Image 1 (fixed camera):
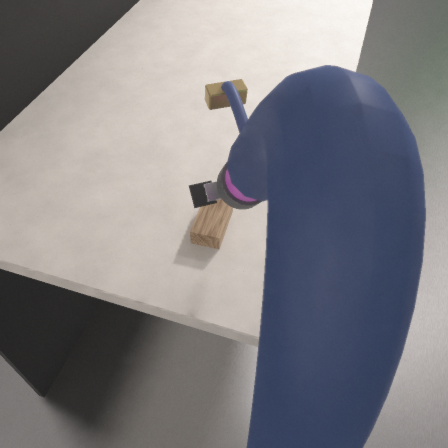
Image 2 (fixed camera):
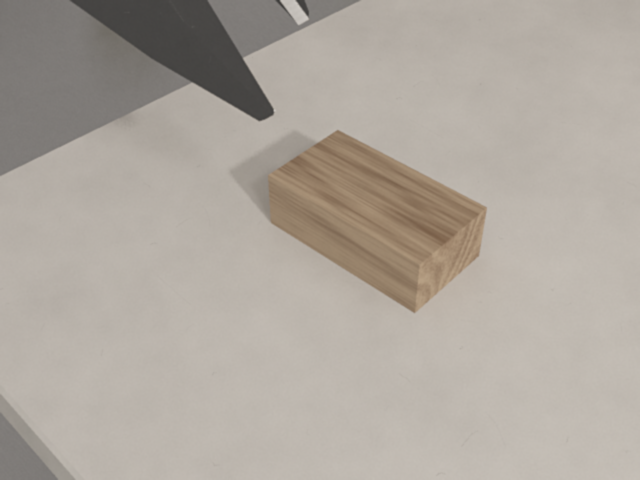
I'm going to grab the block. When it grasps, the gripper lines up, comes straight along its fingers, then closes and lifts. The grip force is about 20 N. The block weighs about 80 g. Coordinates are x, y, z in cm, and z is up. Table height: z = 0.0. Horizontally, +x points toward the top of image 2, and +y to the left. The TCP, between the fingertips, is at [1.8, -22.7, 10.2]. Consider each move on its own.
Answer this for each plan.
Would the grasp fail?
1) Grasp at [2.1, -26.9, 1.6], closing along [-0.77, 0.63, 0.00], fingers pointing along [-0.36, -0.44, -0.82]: No.
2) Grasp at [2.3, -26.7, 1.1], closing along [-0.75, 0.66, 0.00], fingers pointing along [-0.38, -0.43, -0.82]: No.
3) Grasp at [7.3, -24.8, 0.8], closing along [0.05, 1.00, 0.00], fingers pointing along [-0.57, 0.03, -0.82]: Yes.
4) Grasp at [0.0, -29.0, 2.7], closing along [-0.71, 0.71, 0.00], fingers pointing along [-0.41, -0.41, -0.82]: No.
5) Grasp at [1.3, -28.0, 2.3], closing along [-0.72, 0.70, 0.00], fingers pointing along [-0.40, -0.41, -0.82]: No.
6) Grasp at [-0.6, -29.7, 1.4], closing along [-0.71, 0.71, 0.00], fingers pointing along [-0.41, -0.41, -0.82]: No.
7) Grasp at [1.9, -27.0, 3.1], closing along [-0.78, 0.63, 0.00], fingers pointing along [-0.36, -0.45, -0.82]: Yes.
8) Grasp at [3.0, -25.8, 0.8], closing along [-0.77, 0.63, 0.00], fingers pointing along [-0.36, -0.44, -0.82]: No.
